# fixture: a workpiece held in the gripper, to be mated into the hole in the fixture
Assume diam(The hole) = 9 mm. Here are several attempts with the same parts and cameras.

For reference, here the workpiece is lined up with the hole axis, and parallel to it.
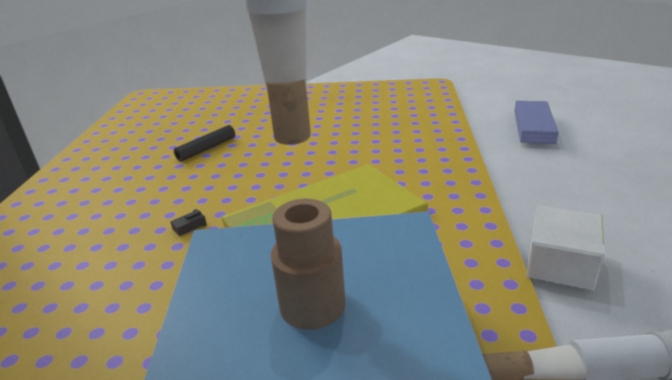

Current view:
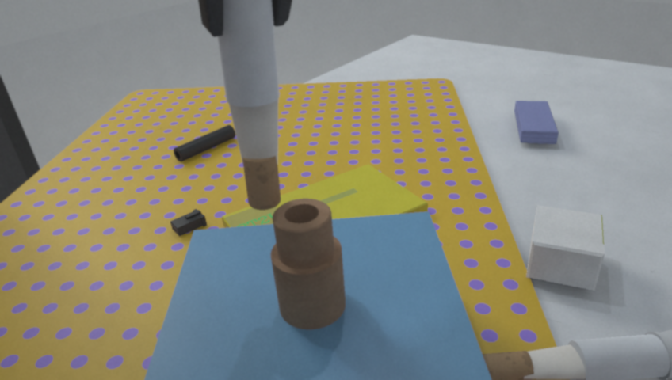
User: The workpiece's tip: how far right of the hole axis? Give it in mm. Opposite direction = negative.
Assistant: -9.2
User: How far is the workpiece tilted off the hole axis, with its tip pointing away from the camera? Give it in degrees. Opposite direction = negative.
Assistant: -1
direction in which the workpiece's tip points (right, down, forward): [0.02, 0.86, 0.50]

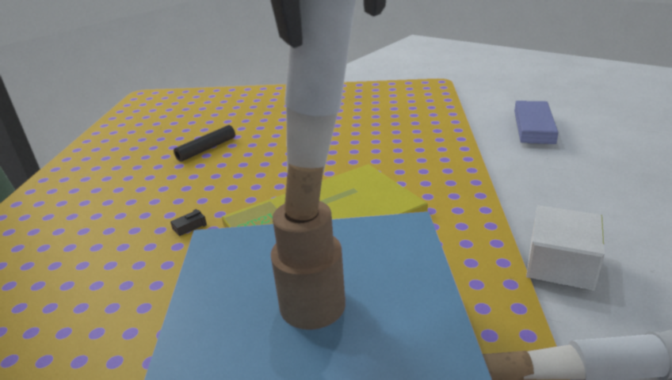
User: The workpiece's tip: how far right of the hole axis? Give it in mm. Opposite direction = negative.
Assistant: -0.1
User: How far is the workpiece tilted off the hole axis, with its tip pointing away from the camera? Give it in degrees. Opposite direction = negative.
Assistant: 2
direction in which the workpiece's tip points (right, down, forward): [-0.13, 0.84, 0.53]

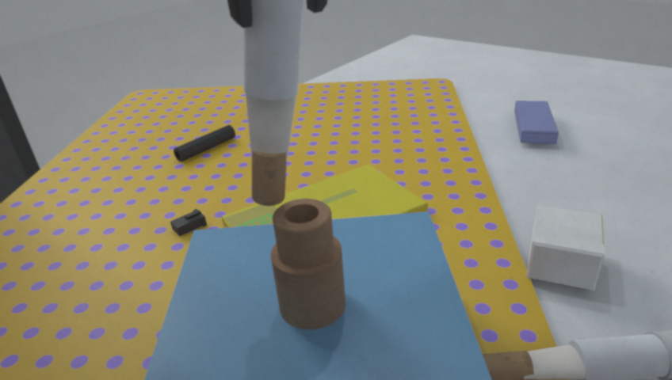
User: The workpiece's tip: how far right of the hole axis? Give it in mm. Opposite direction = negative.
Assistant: -8.1
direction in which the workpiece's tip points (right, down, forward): [-0.09, 0.86, 0.50]

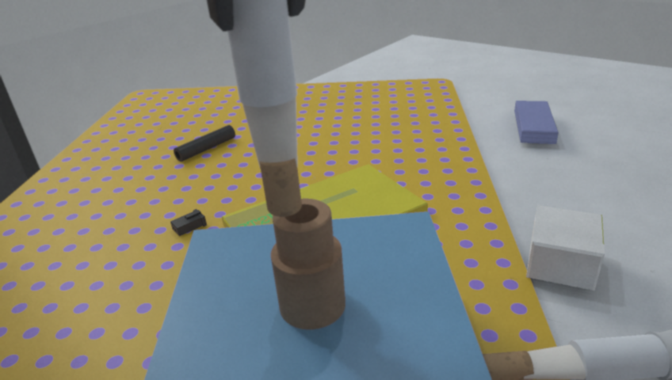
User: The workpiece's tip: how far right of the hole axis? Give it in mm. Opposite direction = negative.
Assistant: -4.1
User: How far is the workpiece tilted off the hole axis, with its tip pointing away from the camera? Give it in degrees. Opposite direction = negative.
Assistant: 0
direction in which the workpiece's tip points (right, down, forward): [0.07, 0.85, 0.52]

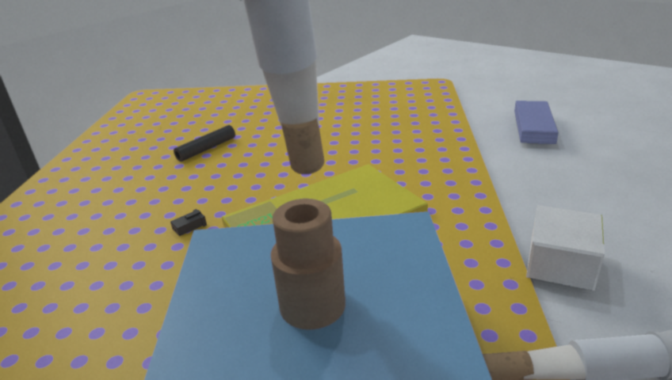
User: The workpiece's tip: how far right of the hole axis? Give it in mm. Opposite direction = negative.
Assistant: 2.9
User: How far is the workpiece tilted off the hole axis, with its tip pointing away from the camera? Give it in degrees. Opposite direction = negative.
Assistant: 11
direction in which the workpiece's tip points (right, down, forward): [0.11, 0.73, 0.67]

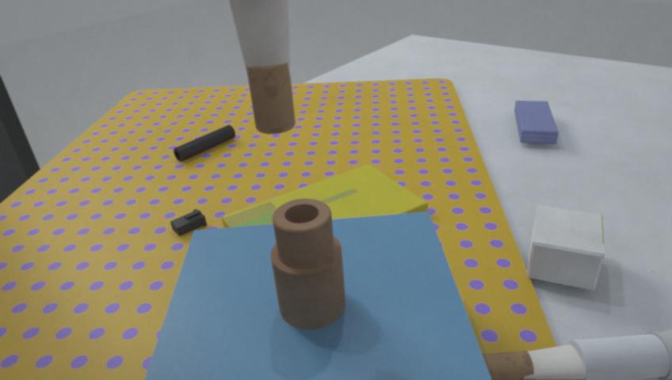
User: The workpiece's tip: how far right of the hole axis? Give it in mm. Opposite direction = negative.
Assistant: -3.5
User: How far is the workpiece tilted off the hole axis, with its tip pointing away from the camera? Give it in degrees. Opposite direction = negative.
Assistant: 0
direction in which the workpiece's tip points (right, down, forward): [0.06, 0.86, 0.52]

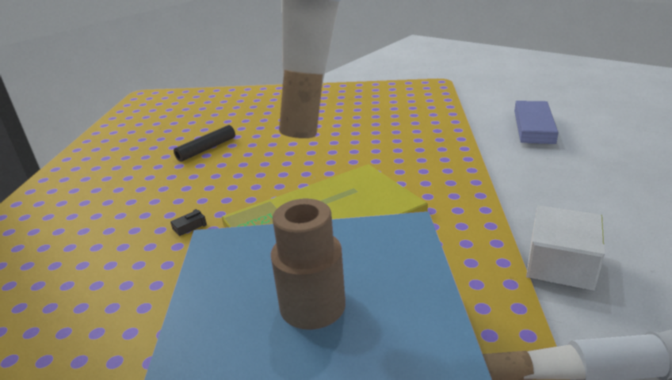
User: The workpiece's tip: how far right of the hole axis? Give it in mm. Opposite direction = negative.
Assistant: 1.3
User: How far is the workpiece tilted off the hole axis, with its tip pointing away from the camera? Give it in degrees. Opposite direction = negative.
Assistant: -9
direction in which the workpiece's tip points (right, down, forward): [-0.12, 0.93, 0.35]
